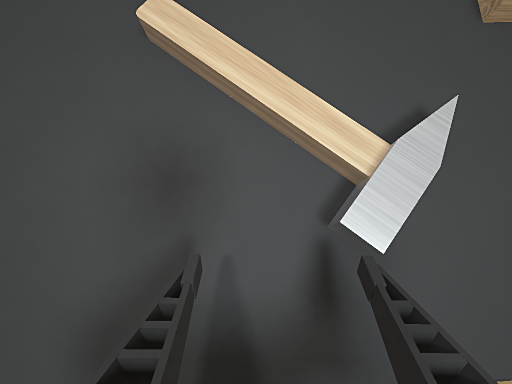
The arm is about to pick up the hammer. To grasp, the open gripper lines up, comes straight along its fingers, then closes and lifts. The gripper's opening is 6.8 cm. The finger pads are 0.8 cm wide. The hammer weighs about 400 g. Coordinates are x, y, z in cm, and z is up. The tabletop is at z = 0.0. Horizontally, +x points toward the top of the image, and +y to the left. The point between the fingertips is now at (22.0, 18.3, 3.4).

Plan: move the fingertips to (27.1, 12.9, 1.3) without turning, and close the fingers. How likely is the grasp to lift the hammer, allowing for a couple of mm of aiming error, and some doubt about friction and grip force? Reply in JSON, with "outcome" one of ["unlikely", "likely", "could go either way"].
{"outcome": "could go either way"}

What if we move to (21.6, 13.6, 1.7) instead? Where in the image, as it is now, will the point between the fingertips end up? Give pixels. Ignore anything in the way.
(372, 269)

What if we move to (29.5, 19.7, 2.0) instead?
(248, 119)

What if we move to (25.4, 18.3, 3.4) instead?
(278, 186)

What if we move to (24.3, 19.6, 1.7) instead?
(251, 215)
